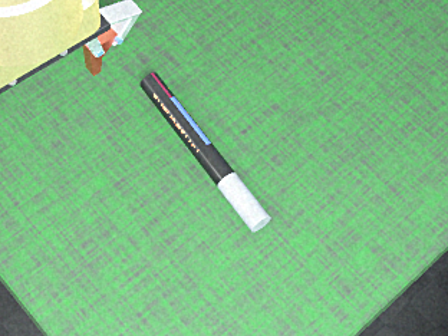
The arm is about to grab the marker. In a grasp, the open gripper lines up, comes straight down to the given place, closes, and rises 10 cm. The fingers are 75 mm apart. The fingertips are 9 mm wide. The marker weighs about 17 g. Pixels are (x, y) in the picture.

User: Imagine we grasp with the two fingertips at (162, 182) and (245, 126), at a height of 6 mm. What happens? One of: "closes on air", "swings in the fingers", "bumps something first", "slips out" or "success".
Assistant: success
